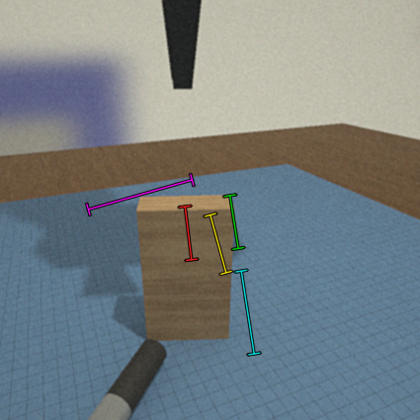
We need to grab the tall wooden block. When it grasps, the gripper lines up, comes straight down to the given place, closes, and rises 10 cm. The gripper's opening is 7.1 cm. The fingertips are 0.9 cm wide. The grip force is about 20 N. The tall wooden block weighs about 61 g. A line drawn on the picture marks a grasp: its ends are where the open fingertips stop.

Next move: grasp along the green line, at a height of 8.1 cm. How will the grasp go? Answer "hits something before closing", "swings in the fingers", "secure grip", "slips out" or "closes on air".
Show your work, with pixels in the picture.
Open fingertips: [238, 248] and [229, 195]
Way in: clear.
The fingers overlap it by 1.0 cm from their tips.
Width at the pads: 2.1 cm
Once gripped, the pads press on it head-on.
Weight: about 61 g
Center of mass: [186, 271], 2.6 cm horizontally from the middle of where it's gripped
The pads can hold that.
Answer: secure grip
